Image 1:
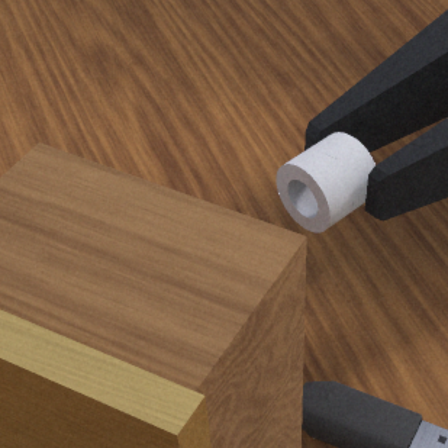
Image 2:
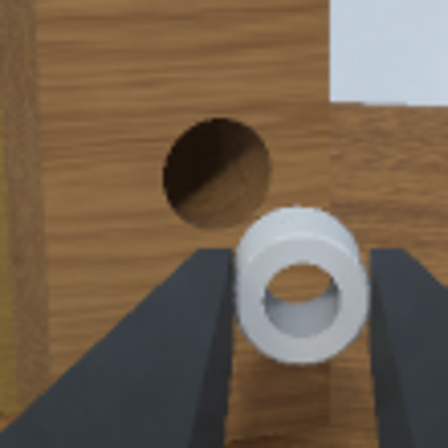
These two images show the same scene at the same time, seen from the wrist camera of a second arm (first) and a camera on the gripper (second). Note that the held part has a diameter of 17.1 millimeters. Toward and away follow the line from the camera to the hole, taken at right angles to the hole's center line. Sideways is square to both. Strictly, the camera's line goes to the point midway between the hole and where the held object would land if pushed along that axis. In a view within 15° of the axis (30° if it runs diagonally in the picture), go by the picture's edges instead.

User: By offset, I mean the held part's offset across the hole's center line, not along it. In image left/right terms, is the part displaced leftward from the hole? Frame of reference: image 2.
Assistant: Yes

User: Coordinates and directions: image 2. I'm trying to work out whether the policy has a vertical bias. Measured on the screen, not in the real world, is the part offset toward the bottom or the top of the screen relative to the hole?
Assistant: Bottom

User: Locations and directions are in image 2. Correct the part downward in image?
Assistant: No

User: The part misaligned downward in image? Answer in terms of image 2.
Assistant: Yes

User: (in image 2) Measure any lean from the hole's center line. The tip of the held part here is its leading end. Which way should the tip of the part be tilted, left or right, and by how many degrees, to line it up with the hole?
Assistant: Left, 19 degrees
